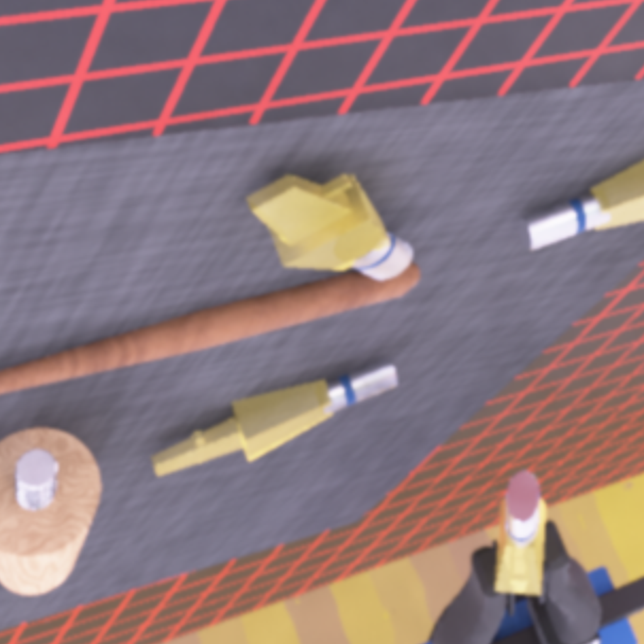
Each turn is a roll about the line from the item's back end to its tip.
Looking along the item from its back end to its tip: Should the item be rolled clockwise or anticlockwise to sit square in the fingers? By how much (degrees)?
Clockwise, 27°

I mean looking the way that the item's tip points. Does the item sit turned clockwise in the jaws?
No

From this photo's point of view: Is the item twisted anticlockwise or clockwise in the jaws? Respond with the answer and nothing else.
Clockwise

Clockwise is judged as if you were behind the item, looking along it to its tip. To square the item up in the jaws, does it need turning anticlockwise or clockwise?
Clockwise
